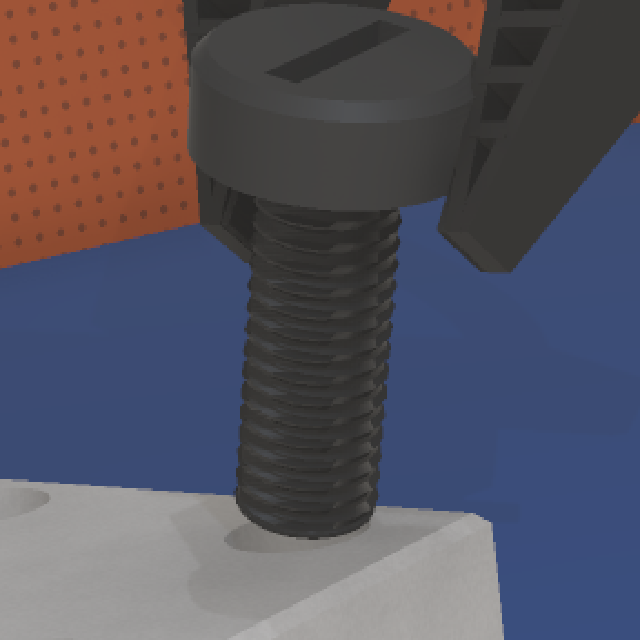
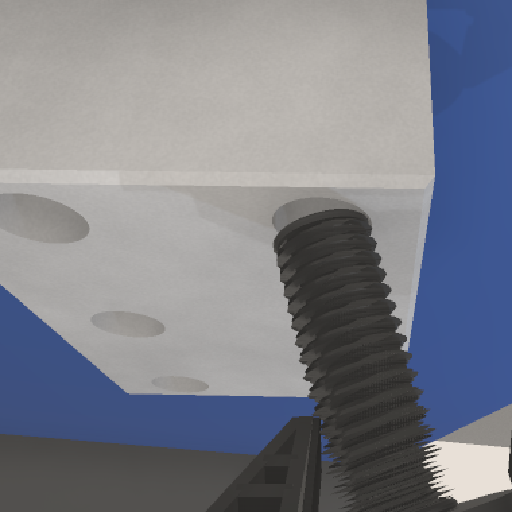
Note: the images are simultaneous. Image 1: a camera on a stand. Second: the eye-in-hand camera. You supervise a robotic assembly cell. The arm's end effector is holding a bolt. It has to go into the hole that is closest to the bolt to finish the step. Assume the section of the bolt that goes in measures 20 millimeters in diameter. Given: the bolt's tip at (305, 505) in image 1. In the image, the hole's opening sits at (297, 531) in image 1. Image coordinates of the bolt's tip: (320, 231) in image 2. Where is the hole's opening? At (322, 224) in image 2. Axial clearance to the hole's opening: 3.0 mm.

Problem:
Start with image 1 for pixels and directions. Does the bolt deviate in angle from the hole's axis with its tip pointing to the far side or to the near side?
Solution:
far side
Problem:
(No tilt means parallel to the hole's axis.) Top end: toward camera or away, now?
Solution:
toward
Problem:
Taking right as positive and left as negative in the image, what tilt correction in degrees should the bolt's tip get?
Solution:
10°
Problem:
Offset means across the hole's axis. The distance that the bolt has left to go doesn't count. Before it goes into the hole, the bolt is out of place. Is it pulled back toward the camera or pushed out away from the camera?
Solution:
Pushed out
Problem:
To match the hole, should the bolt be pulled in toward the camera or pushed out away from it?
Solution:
Pulled in
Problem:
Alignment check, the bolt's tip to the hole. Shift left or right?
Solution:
left
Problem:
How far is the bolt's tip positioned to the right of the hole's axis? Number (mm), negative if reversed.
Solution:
+1
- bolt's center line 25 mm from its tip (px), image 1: (317, 343)
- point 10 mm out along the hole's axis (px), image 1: (289, 460)
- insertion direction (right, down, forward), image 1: [0.12, 0.98, 0.18]
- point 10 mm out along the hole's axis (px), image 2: (319, 268)
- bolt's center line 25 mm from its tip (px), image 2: (354, 354)
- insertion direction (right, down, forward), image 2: [0.02, -0.84, 0.55]
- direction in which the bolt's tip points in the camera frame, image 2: [-0.28, -0.86, 0.43]
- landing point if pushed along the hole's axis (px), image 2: (321, 218)
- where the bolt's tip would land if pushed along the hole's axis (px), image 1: (307, 526)
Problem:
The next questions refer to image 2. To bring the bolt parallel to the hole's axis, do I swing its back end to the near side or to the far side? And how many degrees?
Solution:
5° to the near side
